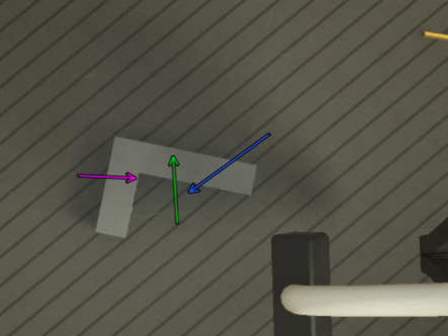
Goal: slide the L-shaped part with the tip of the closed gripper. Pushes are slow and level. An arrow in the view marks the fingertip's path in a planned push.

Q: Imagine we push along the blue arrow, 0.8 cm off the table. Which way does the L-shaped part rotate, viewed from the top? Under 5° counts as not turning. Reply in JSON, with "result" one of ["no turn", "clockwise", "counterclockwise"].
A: {"result": "clockwise"}
